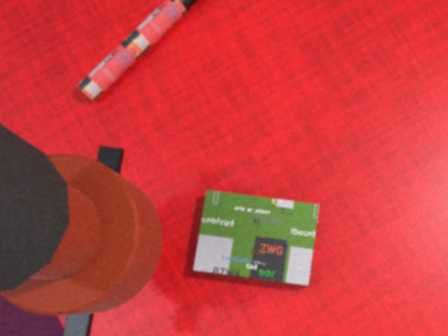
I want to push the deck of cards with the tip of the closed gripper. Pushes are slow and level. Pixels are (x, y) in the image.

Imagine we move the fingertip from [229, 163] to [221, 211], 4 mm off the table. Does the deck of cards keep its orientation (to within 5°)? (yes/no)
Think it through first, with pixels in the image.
In the image, it goes mostly down.
The center of mass is at [258, 238].
The push's line passes left of the center of mass.
Pushing down, left of the center of mass, turns it counterclockwise.
Answer: no
